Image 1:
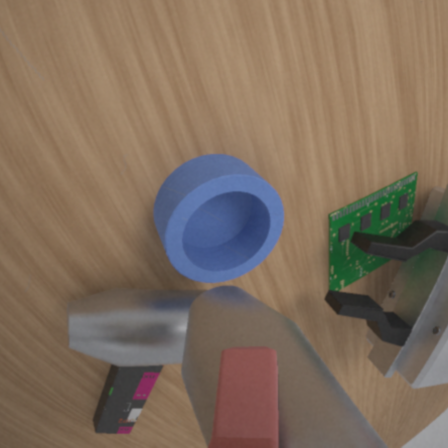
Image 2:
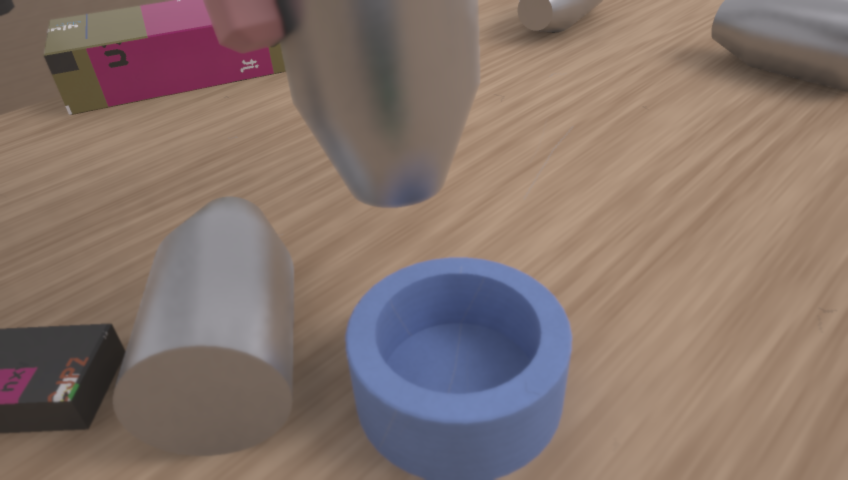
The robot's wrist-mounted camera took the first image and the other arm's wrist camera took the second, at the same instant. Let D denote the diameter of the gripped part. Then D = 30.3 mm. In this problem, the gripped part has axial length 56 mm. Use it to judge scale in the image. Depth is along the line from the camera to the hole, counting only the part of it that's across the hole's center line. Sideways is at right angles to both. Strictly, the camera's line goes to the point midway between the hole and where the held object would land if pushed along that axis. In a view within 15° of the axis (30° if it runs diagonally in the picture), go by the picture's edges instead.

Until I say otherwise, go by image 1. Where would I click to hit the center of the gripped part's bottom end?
(219, 308)
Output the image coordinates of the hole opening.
(228, 233)
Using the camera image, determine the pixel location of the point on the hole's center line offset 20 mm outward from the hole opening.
(254, 269)
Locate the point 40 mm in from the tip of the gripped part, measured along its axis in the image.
(285, 435)
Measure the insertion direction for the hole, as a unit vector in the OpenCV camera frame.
[-0.44, -0.33, 0.84]
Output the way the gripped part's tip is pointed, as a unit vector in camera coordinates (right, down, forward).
[-0.39, -0.34, 0.85]
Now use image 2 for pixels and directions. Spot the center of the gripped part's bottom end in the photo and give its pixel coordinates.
(397, 182)
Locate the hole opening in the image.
(457, 327)
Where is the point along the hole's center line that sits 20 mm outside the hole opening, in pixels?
(456, 244)
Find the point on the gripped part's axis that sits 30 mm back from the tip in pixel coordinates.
(377, 8)
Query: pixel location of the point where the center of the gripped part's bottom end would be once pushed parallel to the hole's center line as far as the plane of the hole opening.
(406, 293)
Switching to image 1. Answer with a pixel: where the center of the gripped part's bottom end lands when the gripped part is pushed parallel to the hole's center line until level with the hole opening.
(190, 252)
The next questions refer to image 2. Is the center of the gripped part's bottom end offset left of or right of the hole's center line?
Left
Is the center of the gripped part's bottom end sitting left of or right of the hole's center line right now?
Left
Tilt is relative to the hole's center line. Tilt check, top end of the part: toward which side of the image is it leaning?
Left
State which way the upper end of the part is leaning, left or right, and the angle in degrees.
Left, 2 degrees
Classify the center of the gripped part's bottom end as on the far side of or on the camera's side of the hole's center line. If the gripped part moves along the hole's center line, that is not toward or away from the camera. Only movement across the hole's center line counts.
Far side
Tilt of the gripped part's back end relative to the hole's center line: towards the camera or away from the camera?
Away
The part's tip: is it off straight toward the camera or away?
Toward, by 3°.
